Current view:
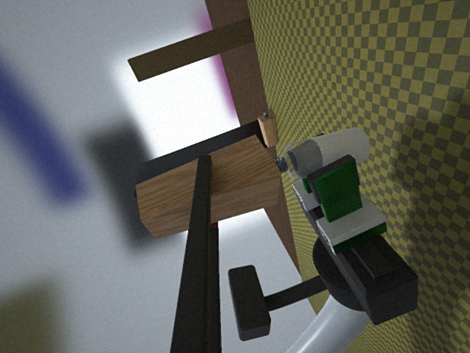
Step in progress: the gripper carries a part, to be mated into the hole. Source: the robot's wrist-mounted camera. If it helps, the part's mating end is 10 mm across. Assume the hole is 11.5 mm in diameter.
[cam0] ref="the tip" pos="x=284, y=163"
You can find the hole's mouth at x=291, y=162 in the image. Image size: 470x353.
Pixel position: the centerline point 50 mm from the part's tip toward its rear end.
x=201, y=193
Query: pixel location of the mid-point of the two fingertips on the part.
x=209, y=181
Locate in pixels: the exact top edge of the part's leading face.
x=281, y=156
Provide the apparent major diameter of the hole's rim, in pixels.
21 px
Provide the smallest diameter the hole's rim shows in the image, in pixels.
9 px
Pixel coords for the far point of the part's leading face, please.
x=280, y=164
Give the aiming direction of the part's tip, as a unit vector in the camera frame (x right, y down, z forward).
[0.93, -0.32, 0.19]
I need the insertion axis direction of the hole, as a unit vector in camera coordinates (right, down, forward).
[0.95, -0.25, 0.18]
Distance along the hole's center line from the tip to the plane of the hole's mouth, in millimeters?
2.2 mm
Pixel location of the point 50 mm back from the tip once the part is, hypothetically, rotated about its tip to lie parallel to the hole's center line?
x=199, y=186
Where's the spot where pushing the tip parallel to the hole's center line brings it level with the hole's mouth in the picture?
x=287, y=162
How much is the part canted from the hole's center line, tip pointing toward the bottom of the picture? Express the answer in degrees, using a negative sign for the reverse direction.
-4
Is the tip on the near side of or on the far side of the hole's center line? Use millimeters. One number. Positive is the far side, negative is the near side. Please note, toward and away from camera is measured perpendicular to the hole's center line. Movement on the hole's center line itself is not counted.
5.0
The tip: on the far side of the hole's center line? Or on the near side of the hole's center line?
Far side
